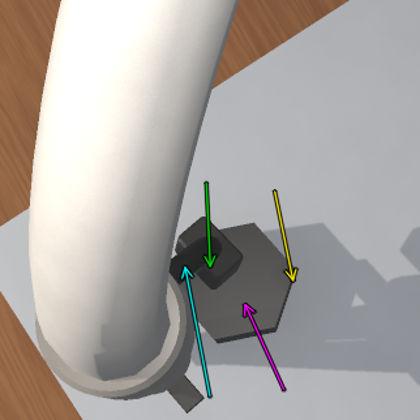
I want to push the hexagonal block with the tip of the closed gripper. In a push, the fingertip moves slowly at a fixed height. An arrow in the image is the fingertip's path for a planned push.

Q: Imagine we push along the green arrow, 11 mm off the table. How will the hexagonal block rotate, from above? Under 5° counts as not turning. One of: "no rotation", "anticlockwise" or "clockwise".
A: anticlockwise
